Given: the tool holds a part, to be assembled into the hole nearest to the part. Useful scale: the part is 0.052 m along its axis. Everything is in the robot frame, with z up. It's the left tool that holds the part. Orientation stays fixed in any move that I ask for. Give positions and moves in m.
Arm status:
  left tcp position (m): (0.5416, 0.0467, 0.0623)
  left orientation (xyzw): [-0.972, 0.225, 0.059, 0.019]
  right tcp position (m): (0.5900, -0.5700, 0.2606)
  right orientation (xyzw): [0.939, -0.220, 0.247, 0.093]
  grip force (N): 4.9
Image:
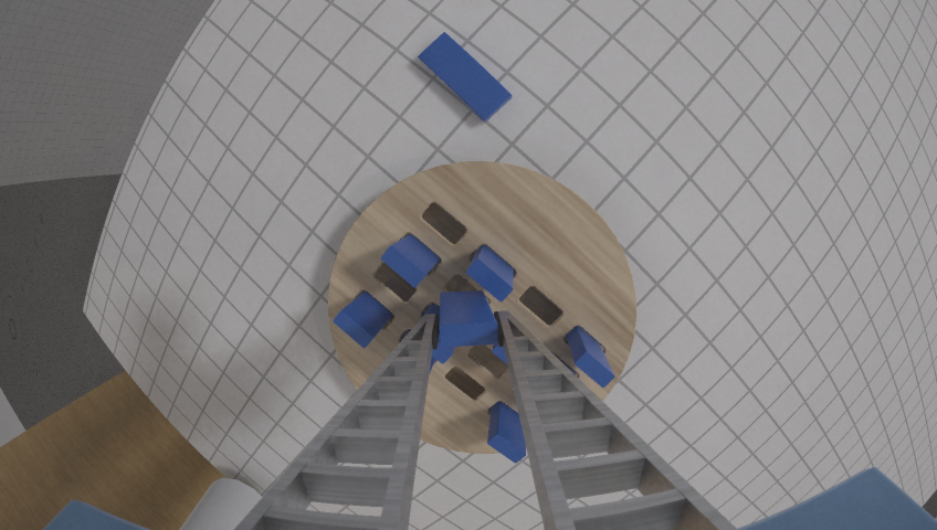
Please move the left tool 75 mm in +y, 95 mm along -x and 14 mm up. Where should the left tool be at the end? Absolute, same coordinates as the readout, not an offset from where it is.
(0.4466, 0.1217, 0.0763)
